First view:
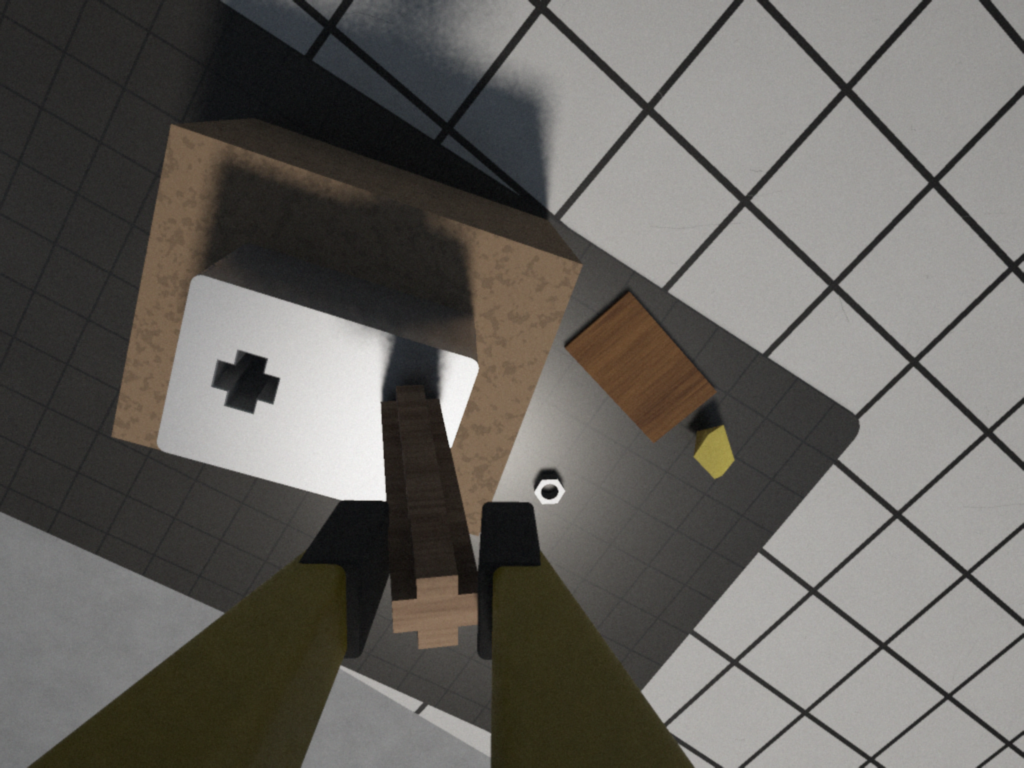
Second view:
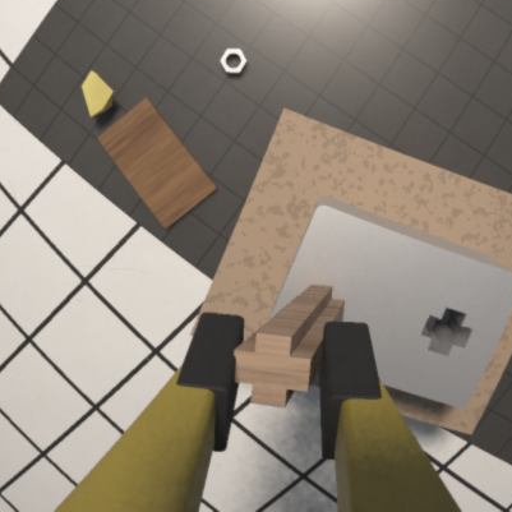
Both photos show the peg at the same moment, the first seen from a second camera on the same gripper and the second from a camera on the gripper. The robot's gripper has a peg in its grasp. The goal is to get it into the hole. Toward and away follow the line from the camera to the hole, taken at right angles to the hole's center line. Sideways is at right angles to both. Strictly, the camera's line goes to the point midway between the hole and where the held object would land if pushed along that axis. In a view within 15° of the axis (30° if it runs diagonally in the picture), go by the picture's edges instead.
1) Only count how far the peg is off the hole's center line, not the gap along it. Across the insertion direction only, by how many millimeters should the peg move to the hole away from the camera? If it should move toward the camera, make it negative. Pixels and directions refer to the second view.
+23.1 mm

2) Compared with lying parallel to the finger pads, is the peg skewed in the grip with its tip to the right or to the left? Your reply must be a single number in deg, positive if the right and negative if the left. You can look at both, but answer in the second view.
10

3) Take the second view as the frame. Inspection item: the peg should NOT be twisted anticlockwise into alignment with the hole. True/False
True

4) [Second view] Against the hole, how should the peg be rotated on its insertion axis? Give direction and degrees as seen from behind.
Clockwise 18°

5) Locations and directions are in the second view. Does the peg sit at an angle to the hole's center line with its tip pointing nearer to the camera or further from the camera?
Further

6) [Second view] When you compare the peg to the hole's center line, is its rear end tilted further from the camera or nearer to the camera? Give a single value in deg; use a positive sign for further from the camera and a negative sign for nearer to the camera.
-7

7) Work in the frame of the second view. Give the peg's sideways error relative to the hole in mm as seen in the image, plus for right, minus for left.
-36.9 mm

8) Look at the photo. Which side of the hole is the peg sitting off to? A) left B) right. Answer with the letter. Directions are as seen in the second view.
A

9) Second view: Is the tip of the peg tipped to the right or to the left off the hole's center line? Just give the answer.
Right
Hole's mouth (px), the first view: (245, 382)
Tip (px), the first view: (410, 412)
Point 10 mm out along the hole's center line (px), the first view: (235, 396)
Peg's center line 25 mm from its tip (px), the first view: (416, 459)
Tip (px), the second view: (319, 308)
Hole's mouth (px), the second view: (447, 332)
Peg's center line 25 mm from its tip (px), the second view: (308, 322)
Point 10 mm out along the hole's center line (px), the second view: (452, 341)
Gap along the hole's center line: 2.3 mm
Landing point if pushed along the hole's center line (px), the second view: (320, 306)
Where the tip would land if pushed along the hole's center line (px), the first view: (410, 408)
